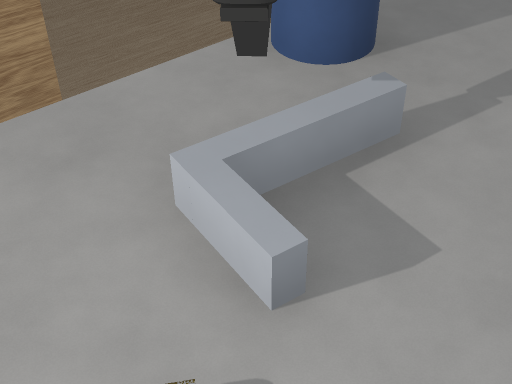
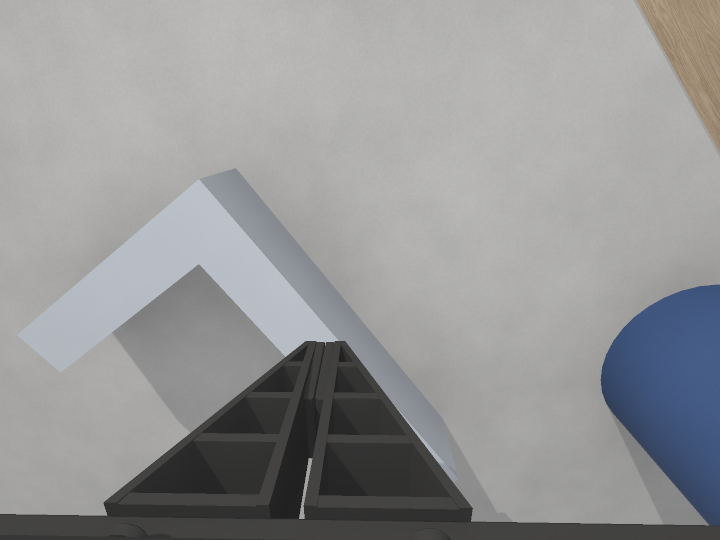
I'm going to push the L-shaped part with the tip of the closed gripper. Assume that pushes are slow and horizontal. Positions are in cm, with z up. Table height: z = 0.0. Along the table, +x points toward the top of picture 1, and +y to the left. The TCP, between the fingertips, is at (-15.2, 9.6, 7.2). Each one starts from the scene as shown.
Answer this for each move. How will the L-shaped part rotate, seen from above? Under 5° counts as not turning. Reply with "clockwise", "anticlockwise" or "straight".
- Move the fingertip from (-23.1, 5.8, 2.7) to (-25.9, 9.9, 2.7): clockwise
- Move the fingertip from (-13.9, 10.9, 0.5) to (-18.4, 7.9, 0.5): straight
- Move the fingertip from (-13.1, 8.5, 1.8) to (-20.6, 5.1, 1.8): clockwise
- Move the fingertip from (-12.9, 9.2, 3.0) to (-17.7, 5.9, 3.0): clockwise
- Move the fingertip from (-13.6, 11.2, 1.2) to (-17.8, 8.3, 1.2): straight
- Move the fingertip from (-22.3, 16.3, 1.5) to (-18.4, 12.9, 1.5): clockwise
